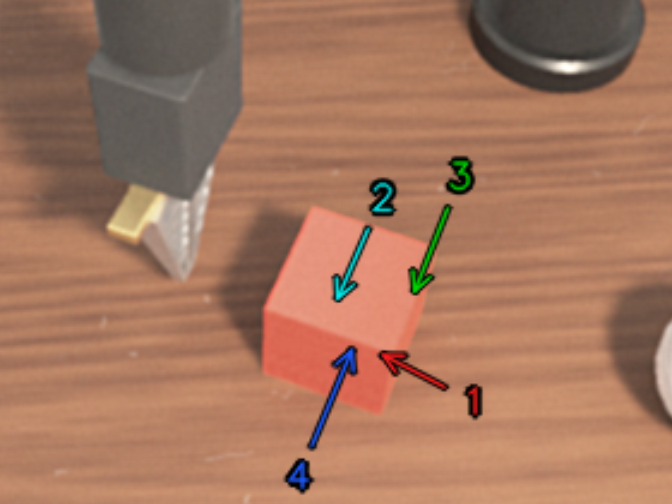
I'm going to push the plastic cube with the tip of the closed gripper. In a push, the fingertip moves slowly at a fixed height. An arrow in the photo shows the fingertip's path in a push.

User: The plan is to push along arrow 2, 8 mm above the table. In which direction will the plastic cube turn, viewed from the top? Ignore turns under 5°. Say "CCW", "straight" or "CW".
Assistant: CCW
